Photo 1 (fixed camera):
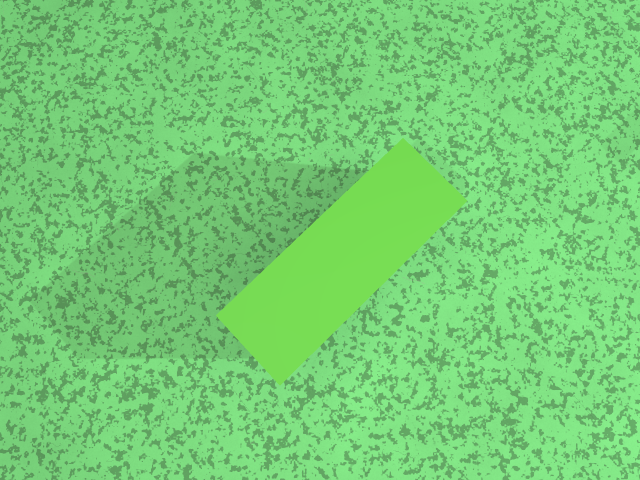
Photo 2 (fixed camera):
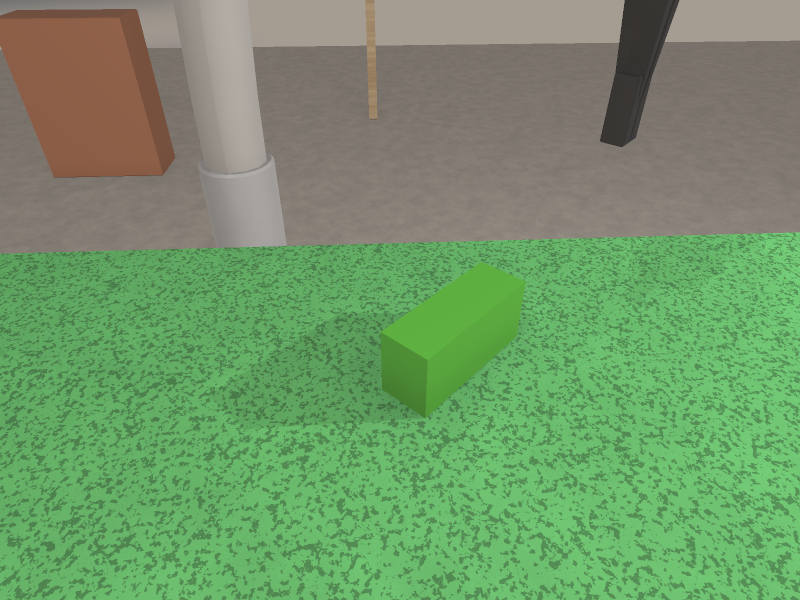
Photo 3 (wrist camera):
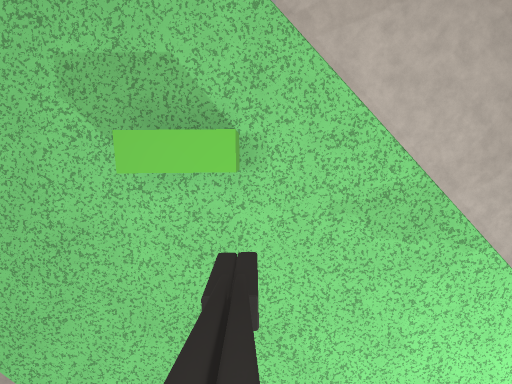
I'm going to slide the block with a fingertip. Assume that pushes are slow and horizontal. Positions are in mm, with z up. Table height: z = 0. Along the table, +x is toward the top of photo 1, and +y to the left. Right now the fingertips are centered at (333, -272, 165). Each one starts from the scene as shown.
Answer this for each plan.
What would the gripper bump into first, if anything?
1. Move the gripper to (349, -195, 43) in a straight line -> The block
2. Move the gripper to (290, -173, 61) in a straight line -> Nothing
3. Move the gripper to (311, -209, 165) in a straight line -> Nothing
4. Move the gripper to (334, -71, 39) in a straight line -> Nothing
